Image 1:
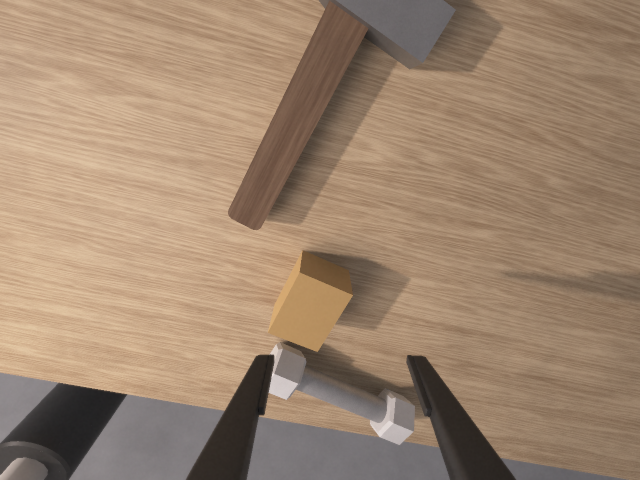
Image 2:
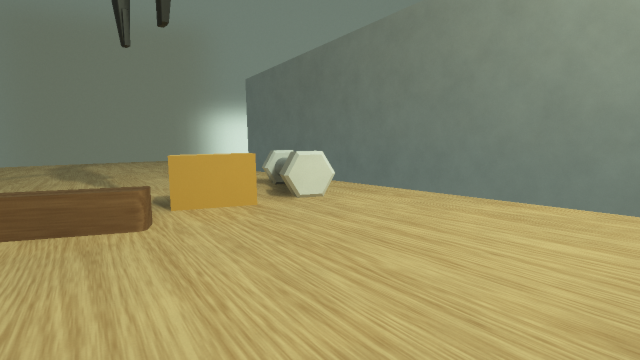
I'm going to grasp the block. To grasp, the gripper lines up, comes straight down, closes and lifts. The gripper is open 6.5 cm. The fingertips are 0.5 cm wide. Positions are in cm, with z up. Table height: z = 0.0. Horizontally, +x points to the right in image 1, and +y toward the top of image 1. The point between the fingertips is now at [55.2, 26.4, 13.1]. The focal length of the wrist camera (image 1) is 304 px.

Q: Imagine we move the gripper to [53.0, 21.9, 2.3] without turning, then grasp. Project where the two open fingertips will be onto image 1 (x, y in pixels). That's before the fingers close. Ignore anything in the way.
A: [269, 305] and [343, 306]

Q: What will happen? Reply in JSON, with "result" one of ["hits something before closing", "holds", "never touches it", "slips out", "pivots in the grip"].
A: {"result": "holds"}
